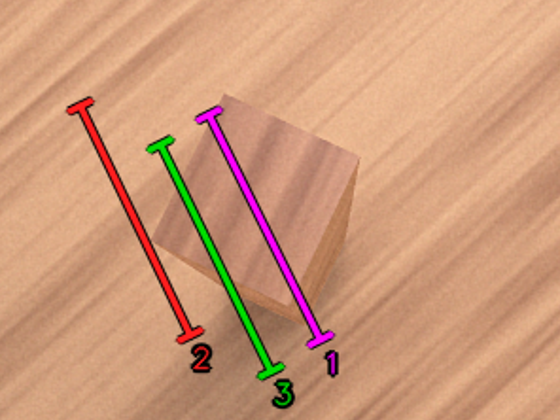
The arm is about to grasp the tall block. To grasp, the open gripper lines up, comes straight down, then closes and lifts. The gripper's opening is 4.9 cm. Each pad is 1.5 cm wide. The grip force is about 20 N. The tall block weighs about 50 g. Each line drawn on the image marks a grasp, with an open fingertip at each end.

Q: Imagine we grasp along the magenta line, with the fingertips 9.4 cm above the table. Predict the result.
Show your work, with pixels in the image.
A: Open fingertips: [208, 114] and [320, 339]
Way in: clear.
The fingers overlap it by 3.1 cm from their tips.
Width at the pads: 3.5 cm
Once gripped, the pads press on it head-on.
Weight: about 50 g
Center of mass: [274, 240], 0.1 cm horizontally from the middle of where it's gripped
The pads can hold that.
Answer: It's held firmly, and lifts cleanly.
